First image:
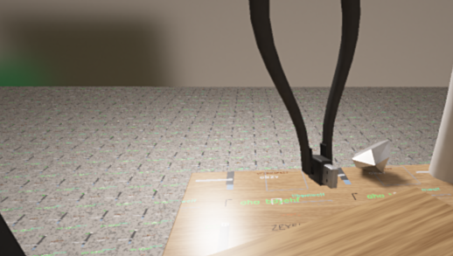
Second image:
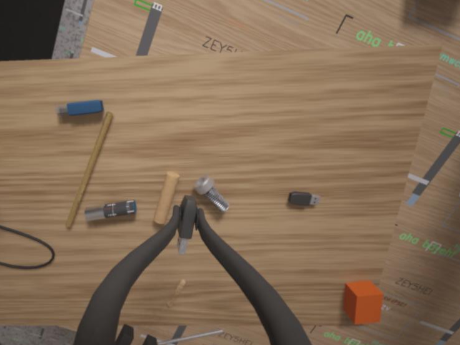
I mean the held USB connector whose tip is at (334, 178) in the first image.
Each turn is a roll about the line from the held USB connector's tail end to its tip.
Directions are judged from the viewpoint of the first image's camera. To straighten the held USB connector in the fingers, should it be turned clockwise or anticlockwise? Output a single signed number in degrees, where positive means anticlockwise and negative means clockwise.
8
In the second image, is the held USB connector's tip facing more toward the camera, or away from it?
away
